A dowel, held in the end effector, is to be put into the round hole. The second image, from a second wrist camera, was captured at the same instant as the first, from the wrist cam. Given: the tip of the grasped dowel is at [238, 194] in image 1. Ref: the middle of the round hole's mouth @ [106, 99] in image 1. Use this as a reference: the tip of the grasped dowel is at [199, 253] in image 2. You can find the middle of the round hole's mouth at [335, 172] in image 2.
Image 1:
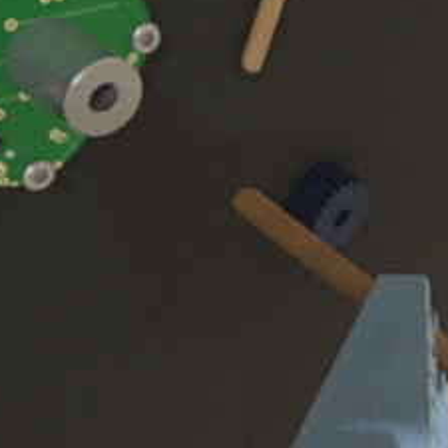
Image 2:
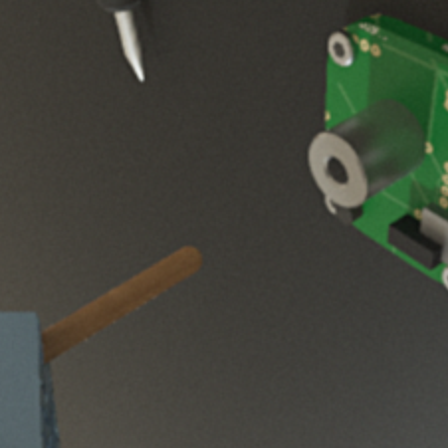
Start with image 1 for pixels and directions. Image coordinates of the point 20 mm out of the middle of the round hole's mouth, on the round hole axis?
[194, 162]

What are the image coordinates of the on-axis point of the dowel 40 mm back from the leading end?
[438, 350]

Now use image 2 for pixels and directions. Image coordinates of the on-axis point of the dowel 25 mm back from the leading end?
[70, 331]

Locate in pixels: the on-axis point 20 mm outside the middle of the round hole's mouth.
[245, 226]

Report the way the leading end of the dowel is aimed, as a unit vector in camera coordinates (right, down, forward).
[0.79, -0.50, 0.36]

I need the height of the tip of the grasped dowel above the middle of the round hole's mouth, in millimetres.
30 mm

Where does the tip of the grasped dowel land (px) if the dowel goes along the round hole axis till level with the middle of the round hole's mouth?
[335, 171]

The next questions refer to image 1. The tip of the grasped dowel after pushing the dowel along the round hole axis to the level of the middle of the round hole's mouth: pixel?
[106, 99]

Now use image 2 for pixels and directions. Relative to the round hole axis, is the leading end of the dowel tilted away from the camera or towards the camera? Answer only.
away

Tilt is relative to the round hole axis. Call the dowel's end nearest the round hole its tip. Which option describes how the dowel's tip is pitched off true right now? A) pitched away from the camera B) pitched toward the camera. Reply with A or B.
A

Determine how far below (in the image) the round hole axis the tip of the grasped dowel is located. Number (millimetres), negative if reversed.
0

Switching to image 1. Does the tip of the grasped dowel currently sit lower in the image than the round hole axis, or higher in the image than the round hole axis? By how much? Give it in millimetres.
0 mm
